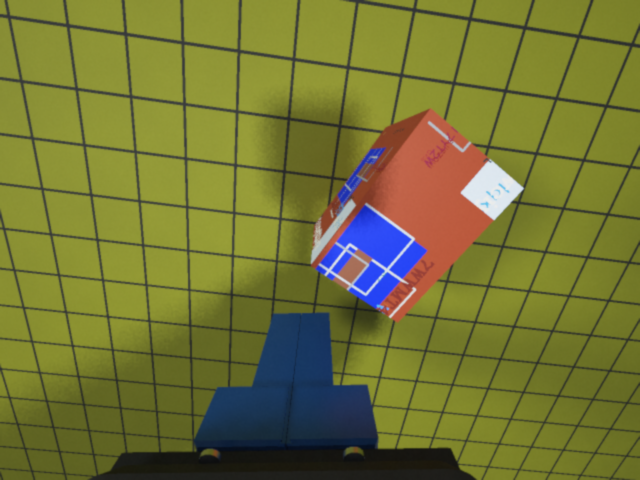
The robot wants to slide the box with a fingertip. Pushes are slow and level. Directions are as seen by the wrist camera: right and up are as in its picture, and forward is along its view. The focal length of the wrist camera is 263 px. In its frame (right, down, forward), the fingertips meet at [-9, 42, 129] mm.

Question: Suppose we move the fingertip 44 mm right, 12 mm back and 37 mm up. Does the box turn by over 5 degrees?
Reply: Yes

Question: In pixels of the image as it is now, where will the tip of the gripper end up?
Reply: [399, 252]

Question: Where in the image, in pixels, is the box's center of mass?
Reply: [390, 212]

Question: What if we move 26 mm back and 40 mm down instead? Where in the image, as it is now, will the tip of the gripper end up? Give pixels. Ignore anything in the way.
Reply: [297, 448]
